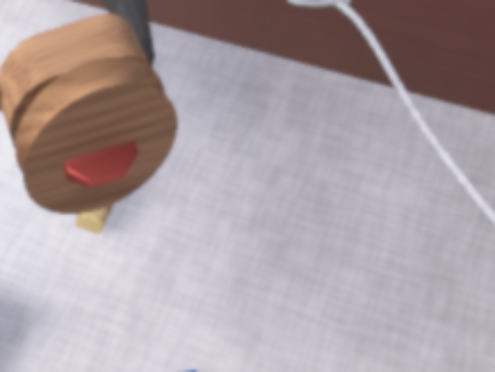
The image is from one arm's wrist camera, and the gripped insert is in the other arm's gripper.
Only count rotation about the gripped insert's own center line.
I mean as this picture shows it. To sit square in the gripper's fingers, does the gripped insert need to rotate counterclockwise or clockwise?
Clockwise
